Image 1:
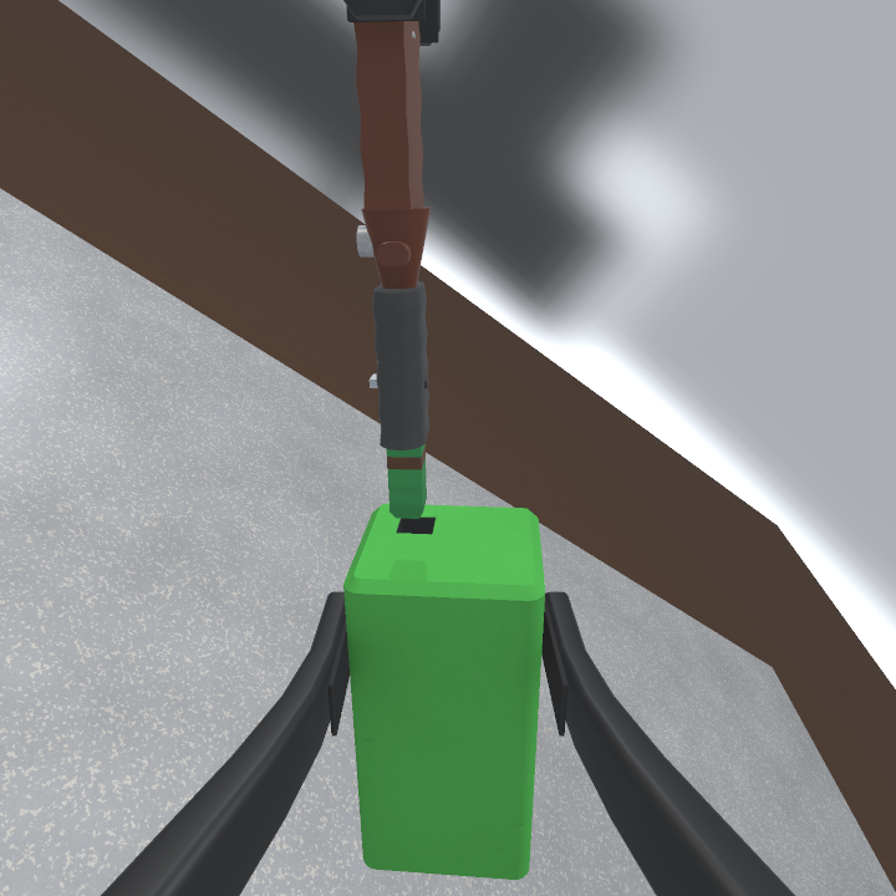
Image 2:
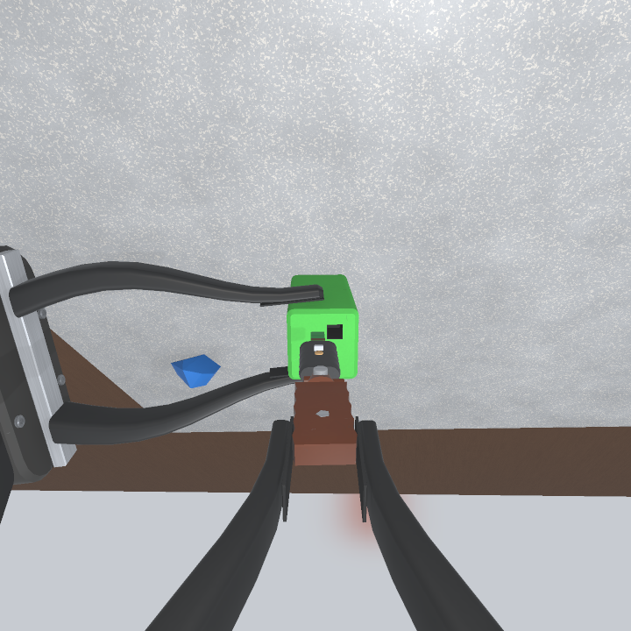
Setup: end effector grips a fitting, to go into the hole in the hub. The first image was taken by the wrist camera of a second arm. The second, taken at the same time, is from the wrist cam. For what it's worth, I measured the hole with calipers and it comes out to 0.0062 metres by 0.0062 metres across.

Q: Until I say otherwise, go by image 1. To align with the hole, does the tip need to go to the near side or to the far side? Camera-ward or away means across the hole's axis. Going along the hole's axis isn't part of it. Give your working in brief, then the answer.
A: Image 1: tip at (409,513), hole at (416,524)
Image 2: tip at (317,336), hole at (334,331)
Let g be the gap along the axis, d the offset away from image 1's camera, and s the offset to the right in image 1
s ≈ -1.2 mm
In image 1 it looks 2.0 mm out along the axis: 0.88 g + 0.47 d = 2.0
In image 2 it looks -7.2 mm across the axis (right is positive): 1.0 d - 0.02 s = -7.2
Solving: g = 6.1 mm, d = -7.2 mm
So: far side

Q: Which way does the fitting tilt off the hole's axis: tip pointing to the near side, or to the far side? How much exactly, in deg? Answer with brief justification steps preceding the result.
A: If it were straight, the fitting would be seen about 63° from end-on
It's seen about 63° from end-on
Its tail end leans 63 - 63 = 0°
So: 0 deg

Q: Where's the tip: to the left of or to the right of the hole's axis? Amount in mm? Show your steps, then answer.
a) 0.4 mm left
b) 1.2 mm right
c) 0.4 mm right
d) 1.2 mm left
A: Tip at (409,513), hole at (416,524)
Gap along the axis ≈ 6.1 mm
Pushed straight in, it lands at (409,545)
Its miss has a component of 7.0 px left
Scale that way ≈ 5.78 px/mm
Offset = 7.0 / 5.78 = 1.2 mm
So: d
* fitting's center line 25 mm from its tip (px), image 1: (402,365)
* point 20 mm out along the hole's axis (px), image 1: (413,418)
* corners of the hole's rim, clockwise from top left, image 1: (401,516), (435,517), (431,533), (396,532)
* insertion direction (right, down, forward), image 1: [0.00, 0.93, 0.37]
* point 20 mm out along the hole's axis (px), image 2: (337,350)
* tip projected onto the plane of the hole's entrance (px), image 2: (316,331)

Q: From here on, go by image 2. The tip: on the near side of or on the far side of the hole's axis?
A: near side

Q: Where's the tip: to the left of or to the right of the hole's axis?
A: left

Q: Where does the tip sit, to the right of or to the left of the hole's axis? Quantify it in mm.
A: 7.3 mm left
